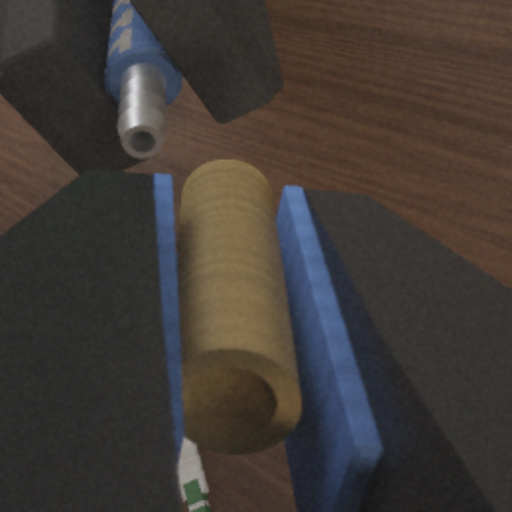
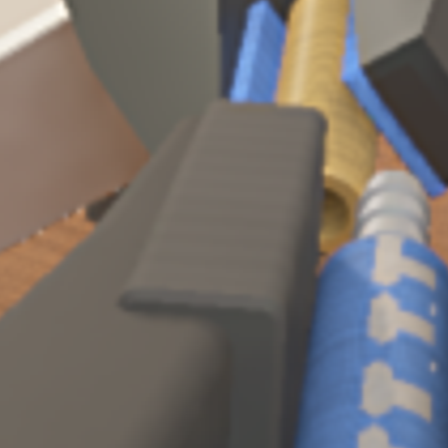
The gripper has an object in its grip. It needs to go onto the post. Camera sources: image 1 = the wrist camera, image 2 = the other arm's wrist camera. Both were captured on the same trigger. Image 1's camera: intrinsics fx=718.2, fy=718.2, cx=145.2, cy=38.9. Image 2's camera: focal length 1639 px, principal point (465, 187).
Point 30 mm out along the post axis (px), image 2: (408, 27)
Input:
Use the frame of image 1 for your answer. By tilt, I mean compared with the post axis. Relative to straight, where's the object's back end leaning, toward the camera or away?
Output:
It's leaning toward the camera.
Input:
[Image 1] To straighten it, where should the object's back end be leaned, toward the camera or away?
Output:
It should be leaned away from the camera.
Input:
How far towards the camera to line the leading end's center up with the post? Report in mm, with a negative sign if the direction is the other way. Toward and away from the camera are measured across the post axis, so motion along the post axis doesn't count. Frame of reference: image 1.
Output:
3.0
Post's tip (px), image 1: (142, 141)
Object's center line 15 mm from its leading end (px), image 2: (328, 102)
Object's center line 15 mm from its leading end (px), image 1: (229, 291)
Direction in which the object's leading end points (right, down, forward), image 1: [0.09, -0.33, 0.94]
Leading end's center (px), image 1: (227, 198)
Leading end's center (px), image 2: (313, 213)
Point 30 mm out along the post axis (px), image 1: (137, 376)
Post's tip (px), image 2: (394, 195)
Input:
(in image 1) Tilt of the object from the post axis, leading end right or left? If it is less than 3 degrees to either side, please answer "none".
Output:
Right
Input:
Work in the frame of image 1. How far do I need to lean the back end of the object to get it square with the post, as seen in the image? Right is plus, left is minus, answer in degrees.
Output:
4°
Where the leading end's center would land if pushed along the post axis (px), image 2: (306, 257)
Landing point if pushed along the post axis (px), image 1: (221, 159)
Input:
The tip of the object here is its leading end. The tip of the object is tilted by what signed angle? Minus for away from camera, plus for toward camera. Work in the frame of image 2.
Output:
-10°
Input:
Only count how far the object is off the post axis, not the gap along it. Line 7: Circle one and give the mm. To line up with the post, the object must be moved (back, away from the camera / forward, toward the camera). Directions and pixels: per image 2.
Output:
Forward, toward the camera, 6.8 mm
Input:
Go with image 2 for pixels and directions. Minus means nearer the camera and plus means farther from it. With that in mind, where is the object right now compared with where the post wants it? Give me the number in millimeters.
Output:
+6.8 mm
